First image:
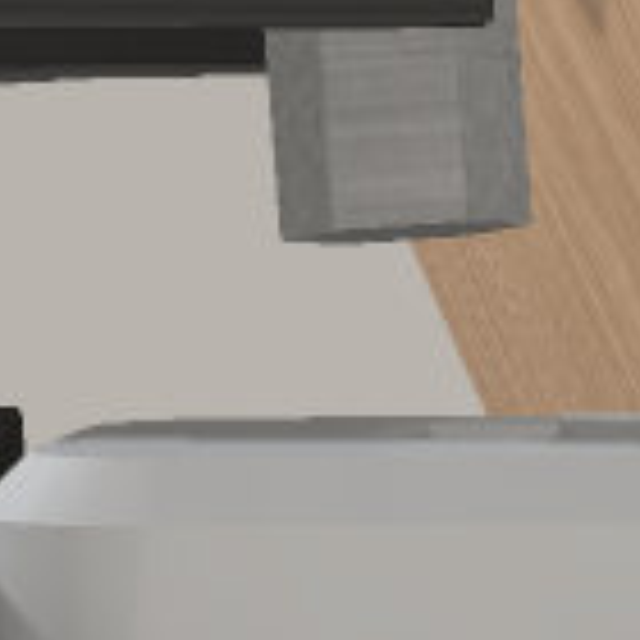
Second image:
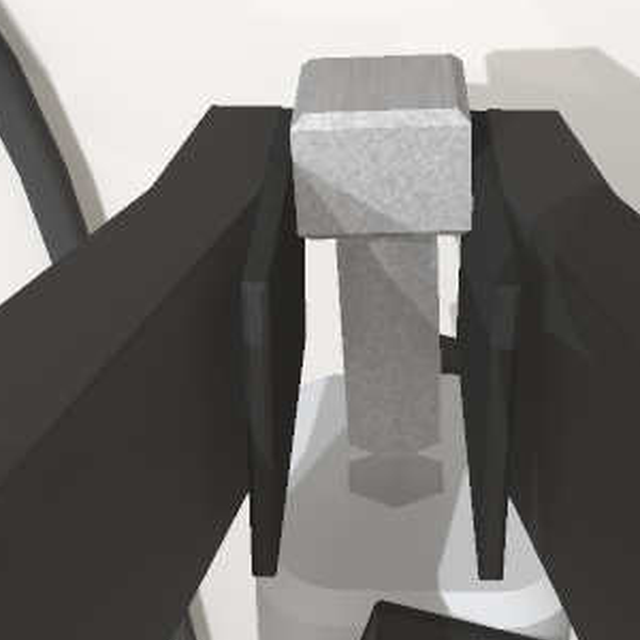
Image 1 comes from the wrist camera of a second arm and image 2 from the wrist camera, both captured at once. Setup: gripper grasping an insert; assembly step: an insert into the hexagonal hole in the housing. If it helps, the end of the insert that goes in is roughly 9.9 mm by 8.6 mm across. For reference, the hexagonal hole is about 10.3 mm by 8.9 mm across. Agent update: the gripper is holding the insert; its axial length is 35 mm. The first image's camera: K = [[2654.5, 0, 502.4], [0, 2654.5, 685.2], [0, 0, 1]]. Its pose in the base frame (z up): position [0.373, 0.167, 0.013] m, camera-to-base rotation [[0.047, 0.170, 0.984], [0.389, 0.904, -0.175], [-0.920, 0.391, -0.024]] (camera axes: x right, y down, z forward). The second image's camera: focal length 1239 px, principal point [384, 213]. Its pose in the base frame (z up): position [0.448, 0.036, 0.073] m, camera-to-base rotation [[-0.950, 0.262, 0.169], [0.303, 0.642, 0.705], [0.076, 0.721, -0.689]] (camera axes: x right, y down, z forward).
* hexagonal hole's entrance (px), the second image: [395, 473]
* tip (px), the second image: [395, 427]

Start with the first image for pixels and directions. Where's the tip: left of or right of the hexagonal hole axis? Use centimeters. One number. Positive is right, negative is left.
-0.34

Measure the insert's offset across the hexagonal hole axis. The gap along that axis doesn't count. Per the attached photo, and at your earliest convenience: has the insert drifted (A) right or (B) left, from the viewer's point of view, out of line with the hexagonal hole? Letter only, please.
B

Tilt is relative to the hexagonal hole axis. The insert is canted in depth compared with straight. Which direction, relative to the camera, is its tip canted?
Toward the camera

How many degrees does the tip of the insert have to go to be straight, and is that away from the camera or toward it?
3°, away from the camera
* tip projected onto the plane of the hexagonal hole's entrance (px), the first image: [409, 430]
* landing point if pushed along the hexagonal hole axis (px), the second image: [393, 494]
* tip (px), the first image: [406, 233]
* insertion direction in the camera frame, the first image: [0.01, 0.99, 0.16]
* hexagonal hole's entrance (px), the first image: [493, 430]

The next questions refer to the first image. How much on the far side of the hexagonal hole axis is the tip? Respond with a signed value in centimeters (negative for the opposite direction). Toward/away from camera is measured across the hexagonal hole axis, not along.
0.03

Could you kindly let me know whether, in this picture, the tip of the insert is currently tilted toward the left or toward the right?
The tip is tilted toward the right.

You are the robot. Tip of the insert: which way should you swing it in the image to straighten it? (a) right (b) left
b
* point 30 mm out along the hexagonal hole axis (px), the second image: [401, 194]
